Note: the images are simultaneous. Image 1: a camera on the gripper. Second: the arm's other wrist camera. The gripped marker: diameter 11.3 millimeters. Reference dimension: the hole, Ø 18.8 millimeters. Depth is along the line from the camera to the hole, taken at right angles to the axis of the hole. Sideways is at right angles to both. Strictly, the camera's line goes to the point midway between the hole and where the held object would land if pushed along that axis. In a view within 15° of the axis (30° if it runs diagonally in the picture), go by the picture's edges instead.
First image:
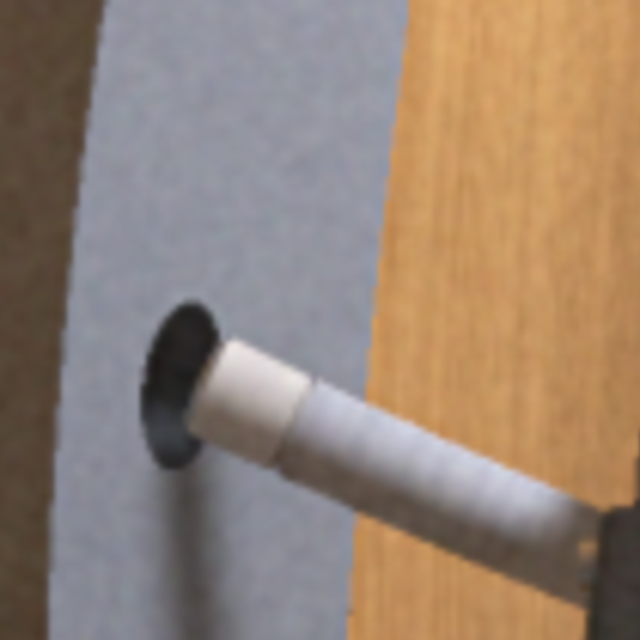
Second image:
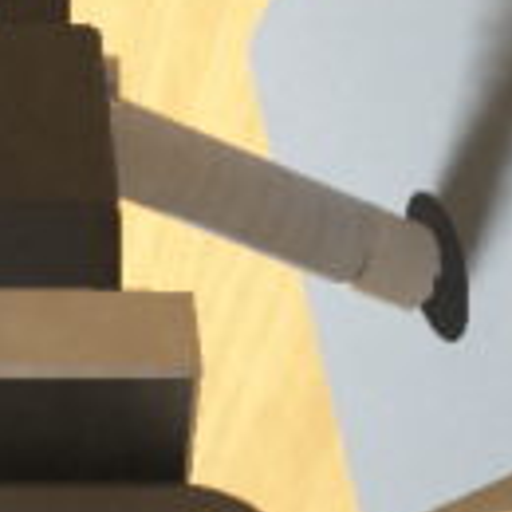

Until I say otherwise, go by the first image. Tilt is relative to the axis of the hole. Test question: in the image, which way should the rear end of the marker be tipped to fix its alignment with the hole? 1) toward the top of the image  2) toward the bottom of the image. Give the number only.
1
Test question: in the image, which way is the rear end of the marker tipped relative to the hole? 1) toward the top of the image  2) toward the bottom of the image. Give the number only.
2
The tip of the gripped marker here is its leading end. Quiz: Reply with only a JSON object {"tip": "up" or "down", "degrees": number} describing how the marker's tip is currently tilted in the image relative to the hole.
{"tip": "up", "degrees": 17}
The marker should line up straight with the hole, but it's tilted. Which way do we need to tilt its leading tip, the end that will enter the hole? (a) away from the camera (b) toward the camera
a
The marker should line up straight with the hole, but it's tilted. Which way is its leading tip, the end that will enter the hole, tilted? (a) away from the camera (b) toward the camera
b
